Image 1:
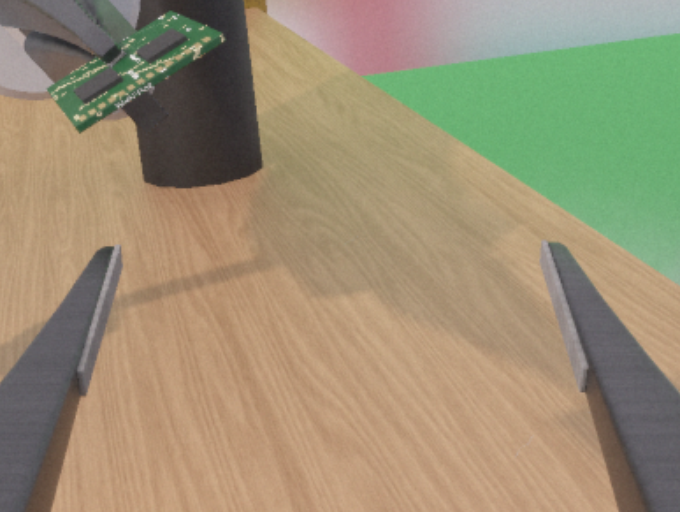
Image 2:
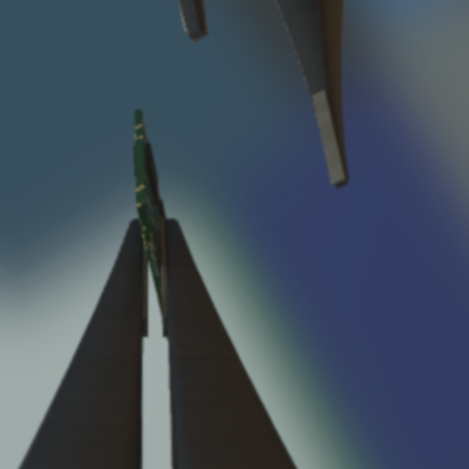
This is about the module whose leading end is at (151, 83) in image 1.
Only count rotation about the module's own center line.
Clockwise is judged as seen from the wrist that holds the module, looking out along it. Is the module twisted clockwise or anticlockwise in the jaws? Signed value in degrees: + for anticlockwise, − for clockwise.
10.3

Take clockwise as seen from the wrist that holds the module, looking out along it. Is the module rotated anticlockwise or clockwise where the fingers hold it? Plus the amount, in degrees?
10.3 deg anticlockwise

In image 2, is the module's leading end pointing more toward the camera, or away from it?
Away

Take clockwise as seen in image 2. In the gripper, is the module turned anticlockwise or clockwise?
Anticlockwise

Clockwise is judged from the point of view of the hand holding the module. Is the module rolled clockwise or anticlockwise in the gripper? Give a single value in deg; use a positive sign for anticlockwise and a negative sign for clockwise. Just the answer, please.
10.3
